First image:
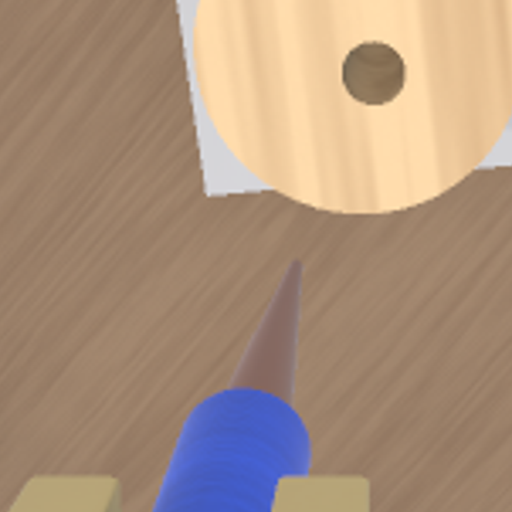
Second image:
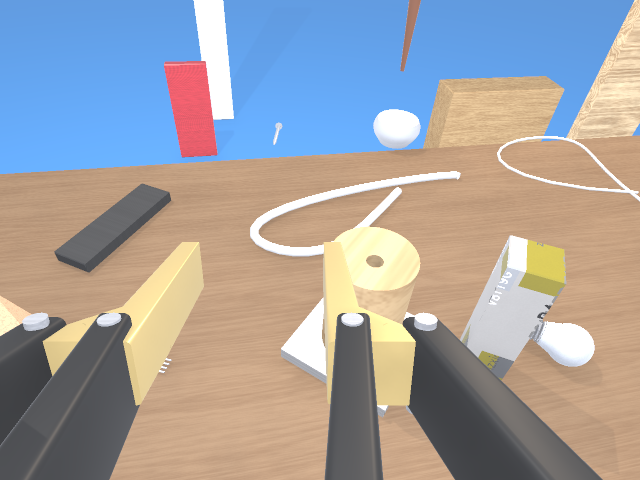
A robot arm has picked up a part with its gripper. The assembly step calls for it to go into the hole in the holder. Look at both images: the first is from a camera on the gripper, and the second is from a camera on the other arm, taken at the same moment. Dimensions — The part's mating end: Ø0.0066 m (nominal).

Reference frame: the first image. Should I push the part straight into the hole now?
No. Move the part 3.5 mm to the right and 1.0 mm toward the top of the picture. Then push it straight in.
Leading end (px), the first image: (295, 266)
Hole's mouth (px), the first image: (373, 73)
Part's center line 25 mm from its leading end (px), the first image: (273, 348)
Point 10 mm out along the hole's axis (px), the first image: (370, 89)
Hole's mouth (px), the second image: (375, 261)
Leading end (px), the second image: (402, 70)
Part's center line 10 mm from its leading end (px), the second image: (407, 38)
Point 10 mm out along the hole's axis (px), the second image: (378, 245)
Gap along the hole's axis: 88.7 mm
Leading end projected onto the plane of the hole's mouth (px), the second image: (367, 258)
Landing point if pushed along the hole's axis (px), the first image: (347, 80)
